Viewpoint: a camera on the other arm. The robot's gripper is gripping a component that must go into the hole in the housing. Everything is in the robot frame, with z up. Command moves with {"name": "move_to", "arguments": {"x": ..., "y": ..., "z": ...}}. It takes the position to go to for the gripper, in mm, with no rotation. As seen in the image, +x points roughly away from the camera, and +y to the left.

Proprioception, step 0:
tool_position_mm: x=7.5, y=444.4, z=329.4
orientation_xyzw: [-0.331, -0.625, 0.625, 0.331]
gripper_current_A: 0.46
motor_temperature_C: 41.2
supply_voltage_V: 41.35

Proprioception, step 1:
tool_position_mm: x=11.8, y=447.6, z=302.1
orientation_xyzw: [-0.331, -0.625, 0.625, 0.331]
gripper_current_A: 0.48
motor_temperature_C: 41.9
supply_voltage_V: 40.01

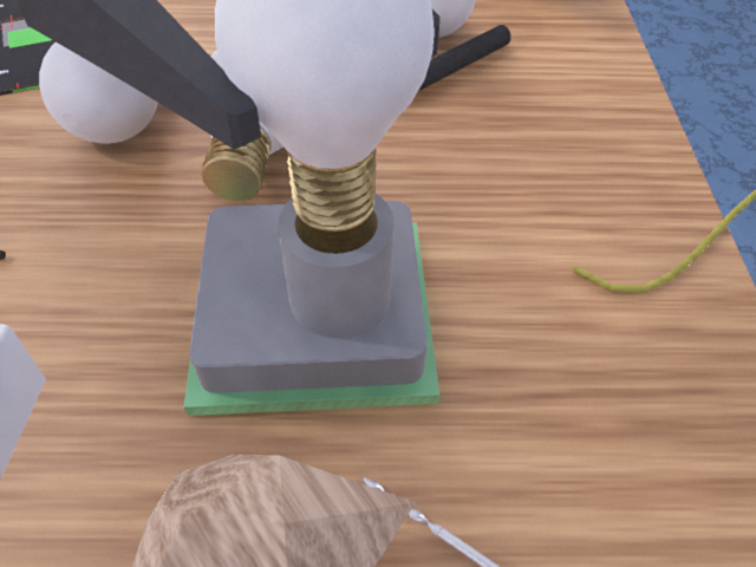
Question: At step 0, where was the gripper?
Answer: x=7.5, y=444.4, z=329.4
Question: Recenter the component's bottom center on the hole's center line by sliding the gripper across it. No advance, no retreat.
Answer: {"name": "move_to", "arguments": {"x": 10.5, "y": 447.4, "z": 302.1}}
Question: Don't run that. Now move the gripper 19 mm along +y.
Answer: {"name": "move_to", "arguments": {"x": 11.8, "y": 466.6, "z": 302.1}}
